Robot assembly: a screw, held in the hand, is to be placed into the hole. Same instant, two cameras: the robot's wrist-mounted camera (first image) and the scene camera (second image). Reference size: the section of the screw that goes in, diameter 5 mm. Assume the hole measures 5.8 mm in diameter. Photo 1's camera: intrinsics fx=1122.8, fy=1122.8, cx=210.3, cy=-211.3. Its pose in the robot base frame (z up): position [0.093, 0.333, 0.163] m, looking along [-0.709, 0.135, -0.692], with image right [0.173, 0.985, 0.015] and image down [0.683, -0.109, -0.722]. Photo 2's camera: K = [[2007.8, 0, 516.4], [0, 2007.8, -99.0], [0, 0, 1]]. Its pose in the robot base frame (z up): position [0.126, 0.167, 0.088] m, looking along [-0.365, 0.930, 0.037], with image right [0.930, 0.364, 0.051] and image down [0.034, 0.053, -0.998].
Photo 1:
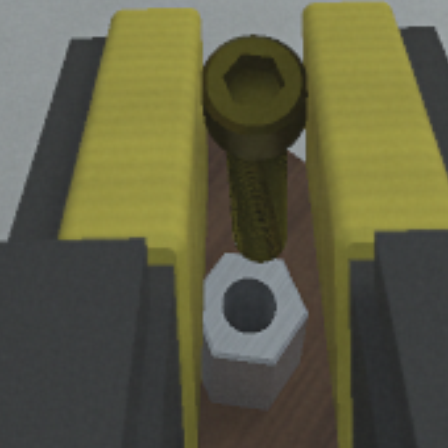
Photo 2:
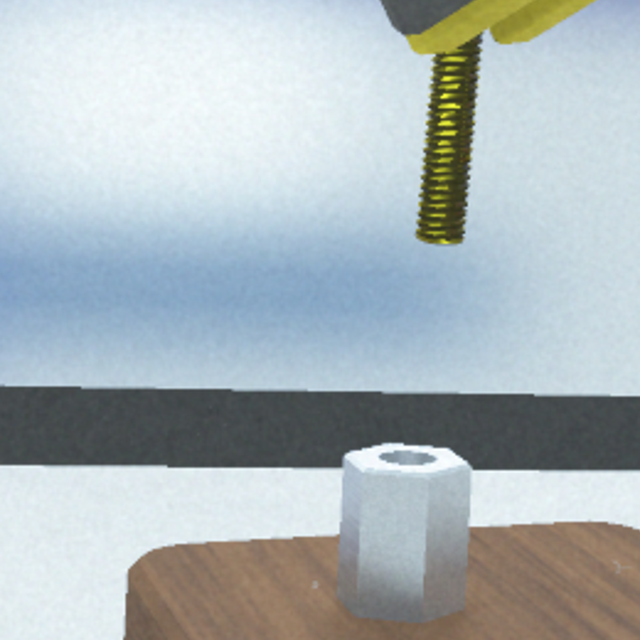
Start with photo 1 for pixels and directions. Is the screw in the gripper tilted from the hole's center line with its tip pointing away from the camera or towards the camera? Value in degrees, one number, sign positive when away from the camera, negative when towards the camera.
5.6

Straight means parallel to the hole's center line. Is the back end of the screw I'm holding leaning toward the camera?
Yes.

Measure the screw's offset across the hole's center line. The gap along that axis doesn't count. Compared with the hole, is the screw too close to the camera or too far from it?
Too close

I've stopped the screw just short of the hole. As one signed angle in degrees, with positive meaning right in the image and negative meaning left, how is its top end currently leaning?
-2.9°

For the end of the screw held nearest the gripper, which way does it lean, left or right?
left

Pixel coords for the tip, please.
[260, 236]

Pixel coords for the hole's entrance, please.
[249, 305]

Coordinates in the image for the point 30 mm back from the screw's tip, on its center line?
[254, 86]

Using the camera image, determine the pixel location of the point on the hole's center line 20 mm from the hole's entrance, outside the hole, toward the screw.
[257, 219]

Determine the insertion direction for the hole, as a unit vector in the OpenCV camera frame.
[-0.01, 0.72, 0.69]

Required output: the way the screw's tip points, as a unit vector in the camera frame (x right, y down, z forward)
[0.05, 0.66, 0.75]

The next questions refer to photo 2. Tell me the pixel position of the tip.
[439, 239]

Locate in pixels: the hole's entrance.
[407, 457]

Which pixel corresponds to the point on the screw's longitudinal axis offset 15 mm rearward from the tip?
[454, 86]

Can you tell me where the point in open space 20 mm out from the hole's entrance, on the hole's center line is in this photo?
[418, 250]

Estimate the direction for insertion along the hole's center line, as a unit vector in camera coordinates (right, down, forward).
[-0.05, 1.00, -0.04]

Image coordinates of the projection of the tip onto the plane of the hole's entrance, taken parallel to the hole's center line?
[427, 461]

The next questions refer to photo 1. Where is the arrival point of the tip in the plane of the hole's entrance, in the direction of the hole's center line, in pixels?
[250, 327]
